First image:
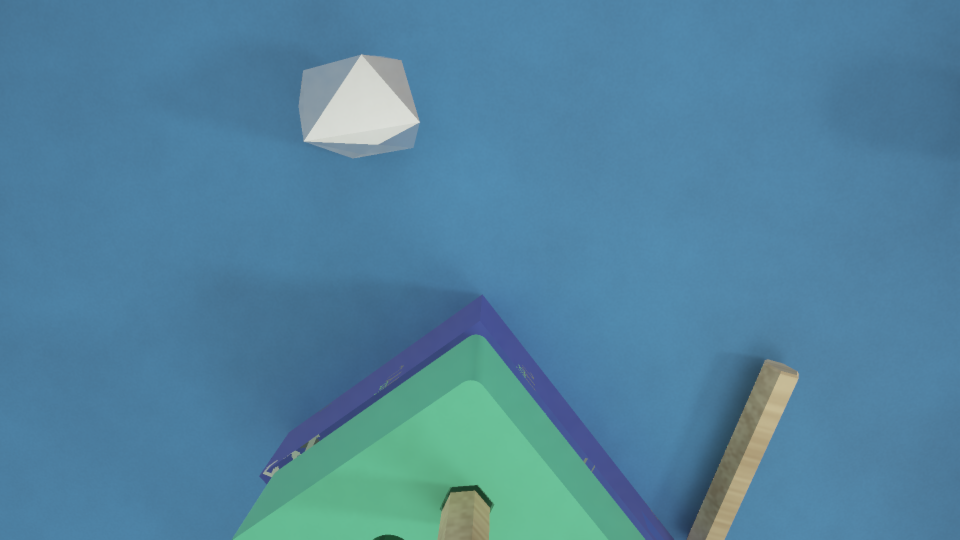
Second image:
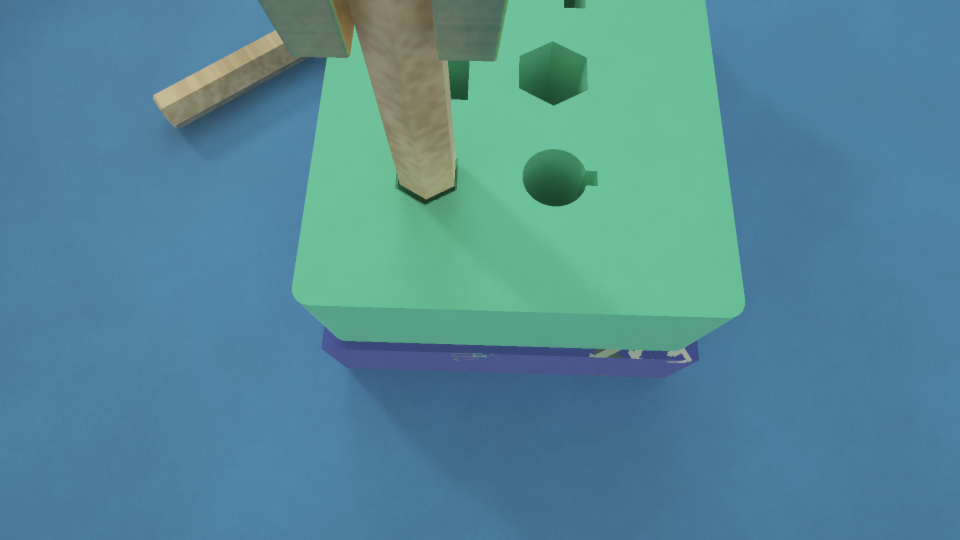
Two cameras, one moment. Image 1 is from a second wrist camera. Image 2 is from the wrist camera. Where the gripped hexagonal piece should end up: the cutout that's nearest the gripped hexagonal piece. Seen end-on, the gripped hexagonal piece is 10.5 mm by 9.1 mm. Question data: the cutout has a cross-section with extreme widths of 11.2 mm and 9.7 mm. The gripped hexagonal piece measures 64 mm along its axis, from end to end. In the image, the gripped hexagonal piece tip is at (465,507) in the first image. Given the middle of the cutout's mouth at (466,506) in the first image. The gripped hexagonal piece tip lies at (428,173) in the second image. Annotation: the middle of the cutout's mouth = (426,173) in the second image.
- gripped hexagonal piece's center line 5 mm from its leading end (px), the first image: (464,523)
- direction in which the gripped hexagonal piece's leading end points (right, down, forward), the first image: [0.03, -0.25, 0.97]
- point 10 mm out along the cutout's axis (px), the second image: (420,141)
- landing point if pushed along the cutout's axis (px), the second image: (428,173)
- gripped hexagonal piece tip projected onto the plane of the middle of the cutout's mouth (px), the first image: (465,507)
